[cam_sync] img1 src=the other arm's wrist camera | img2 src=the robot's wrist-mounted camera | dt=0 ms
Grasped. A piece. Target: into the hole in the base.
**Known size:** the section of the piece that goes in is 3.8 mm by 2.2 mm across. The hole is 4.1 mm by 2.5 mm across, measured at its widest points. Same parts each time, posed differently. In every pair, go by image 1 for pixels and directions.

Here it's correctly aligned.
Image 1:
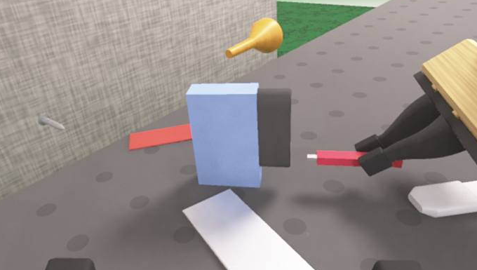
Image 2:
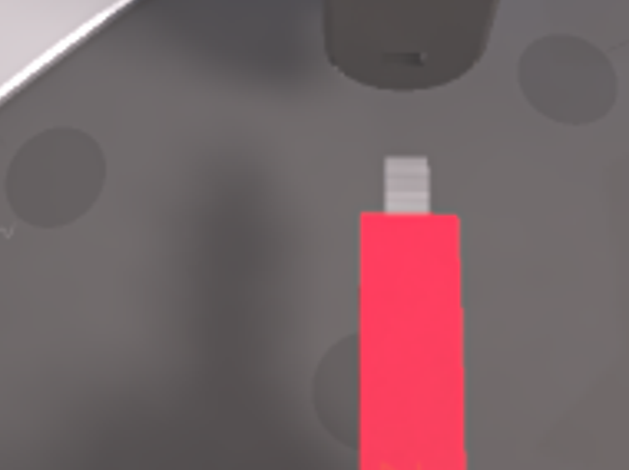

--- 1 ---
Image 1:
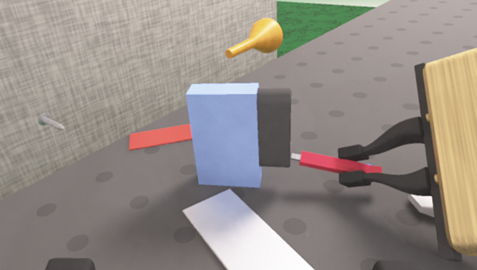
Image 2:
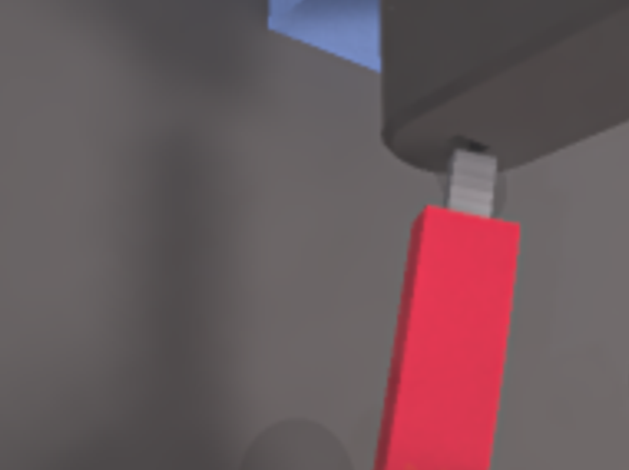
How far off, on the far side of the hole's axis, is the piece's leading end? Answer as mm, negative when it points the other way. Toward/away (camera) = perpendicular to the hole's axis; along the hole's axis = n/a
+1.5

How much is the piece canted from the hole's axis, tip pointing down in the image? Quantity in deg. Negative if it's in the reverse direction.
-10

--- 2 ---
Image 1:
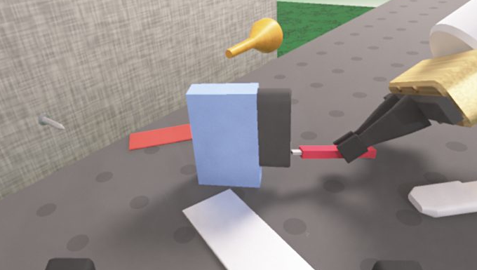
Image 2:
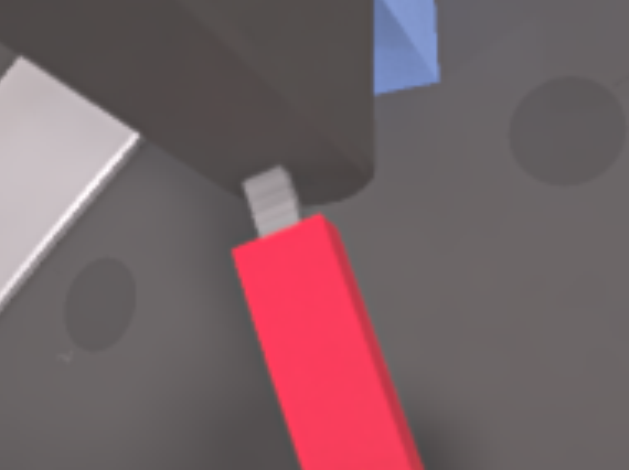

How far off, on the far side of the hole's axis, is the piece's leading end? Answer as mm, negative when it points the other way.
-2.7

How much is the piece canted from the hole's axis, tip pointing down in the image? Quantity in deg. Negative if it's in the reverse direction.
+2

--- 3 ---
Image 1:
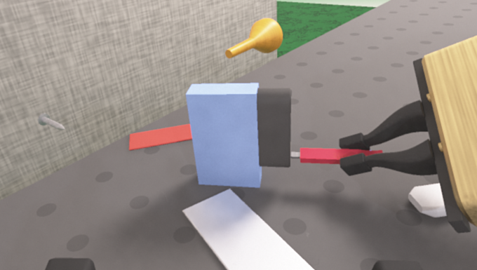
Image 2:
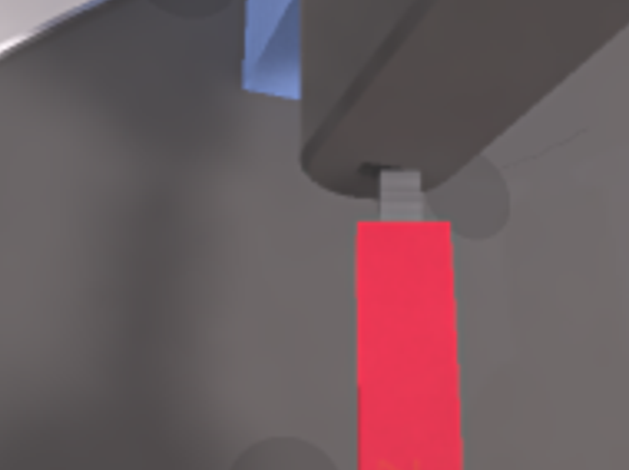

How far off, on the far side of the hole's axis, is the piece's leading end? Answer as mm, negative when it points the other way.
+1.7

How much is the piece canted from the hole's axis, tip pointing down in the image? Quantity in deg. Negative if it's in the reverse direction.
0

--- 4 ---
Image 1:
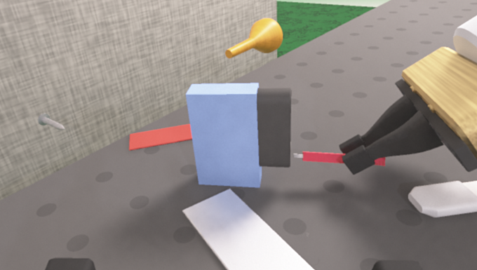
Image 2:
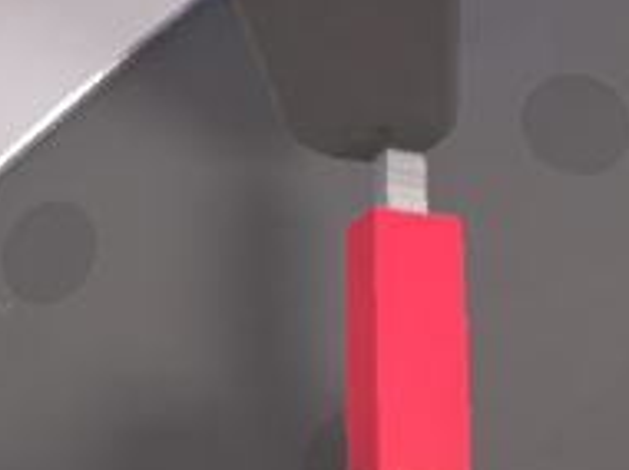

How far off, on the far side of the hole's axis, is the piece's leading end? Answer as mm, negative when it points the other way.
+2.7

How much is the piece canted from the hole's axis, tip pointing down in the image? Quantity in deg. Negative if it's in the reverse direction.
-2
